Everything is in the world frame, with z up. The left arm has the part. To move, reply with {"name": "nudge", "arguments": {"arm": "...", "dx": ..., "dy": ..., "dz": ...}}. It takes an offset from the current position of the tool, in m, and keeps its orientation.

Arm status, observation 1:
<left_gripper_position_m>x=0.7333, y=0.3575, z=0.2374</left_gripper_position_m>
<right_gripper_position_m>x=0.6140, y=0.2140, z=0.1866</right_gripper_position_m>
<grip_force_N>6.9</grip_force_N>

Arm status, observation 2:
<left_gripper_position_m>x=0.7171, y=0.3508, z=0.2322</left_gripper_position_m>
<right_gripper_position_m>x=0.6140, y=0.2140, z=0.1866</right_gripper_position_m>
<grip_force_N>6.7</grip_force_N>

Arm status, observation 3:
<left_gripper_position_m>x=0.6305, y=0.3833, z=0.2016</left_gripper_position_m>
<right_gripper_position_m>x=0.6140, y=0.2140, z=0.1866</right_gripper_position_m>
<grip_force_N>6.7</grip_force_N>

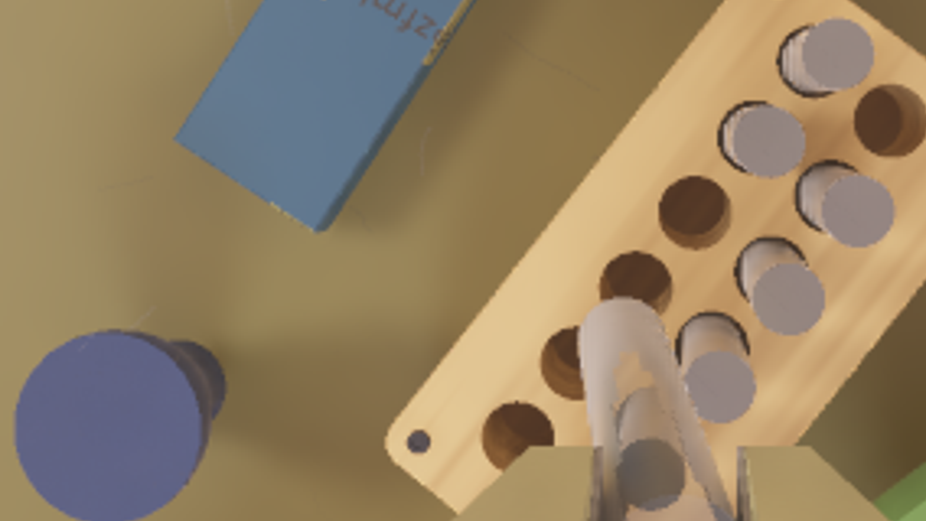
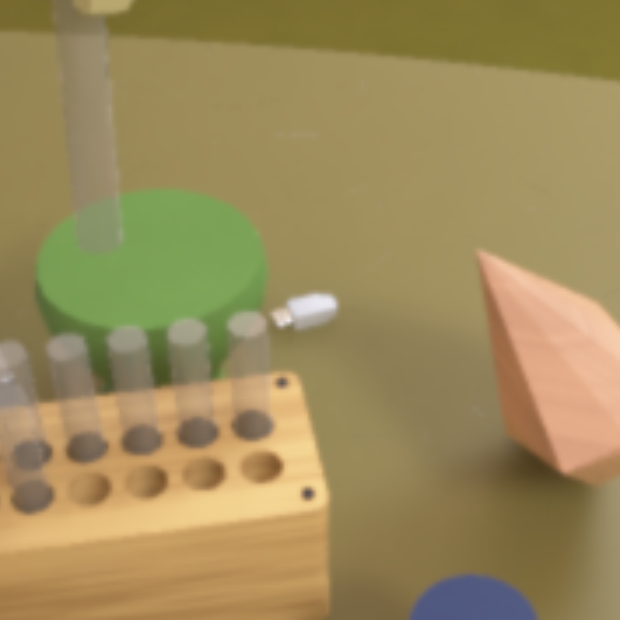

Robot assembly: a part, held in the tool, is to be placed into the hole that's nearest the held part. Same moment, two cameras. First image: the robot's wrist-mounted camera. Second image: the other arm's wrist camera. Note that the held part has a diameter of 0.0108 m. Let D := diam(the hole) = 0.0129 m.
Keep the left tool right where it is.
{"name": "nudge", "arguments": {"arm": "left", "dx": 0.0000, "dy": 0.0000, "dz": 0.0000}}
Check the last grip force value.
6.7 N
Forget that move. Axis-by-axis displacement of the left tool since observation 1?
x=-0.1028, y=0.0258, z=-0.0358
